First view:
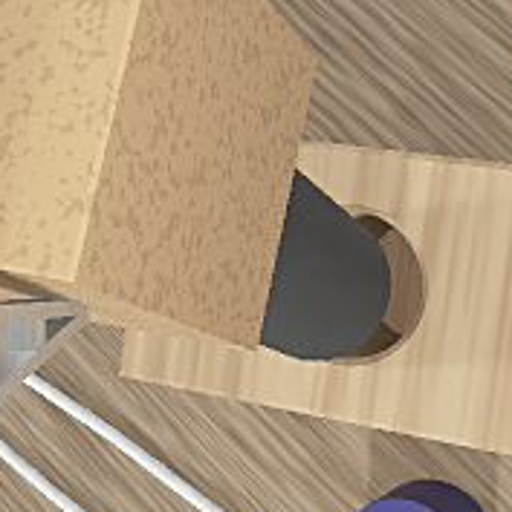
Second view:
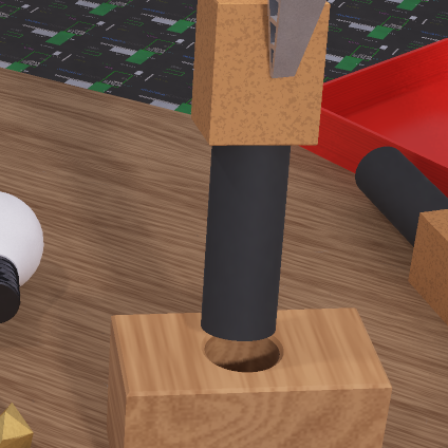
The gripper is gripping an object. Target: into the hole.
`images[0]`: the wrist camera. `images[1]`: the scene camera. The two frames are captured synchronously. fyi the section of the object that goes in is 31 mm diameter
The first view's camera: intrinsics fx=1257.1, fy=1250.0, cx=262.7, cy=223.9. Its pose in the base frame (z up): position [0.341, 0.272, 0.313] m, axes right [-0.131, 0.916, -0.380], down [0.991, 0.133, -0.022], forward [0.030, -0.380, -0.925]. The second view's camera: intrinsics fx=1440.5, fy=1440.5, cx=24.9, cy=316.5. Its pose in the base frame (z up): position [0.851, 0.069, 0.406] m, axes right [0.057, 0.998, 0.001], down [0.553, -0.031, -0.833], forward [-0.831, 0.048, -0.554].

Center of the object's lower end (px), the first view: (317, 286)
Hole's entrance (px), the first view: (348, 285)
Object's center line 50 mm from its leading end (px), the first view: (232, 234)
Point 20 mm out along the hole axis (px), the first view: (316, 287)
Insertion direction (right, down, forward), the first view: [0.38, 0.02, 0.92]
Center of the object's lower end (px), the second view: (238, 327)
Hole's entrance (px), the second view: (242, 348)
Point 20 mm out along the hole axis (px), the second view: (246, 308)
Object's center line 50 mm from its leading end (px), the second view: (246, 212)
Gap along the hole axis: 11.3 mm
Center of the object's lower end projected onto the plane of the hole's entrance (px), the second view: (235, 349)
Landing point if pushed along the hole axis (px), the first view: (335, 285)

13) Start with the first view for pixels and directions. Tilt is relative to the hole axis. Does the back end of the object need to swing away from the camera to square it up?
Yes

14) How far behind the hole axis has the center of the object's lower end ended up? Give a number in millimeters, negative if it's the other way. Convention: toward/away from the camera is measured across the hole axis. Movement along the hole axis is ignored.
2.9

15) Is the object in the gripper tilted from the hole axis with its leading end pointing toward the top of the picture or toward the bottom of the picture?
Down

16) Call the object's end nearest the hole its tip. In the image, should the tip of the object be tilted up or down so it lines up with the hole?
up

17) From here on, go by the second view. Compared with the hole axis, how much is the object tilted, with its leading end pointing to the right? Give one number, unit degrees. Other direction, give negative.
1

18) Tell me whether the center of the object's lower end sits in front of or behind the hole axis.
In front
